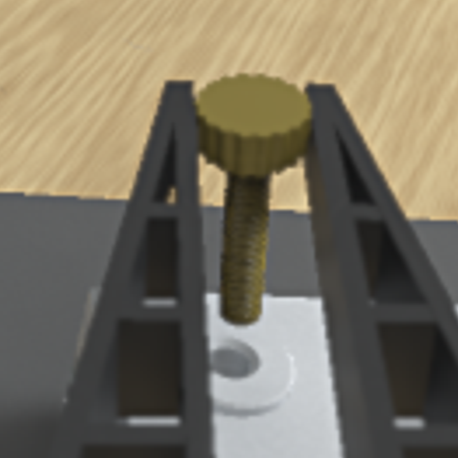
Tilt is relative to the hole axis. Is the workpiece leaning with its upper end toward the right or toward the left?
Its upper end is leaning toward the left.
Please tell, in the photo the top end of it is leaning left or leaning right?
left
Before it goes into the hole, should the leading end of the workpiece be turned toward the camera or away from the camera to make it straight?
toward
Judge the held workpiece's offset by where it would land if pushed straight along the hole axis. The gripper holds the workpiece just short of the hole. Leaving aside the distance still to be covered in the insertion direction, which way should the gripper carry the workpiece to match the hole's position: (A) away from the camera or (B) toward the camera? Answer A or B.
B
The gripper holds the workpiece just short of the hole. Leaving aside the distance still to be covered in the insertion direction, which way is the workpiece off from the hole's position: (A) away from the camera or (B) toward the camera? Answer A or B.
A
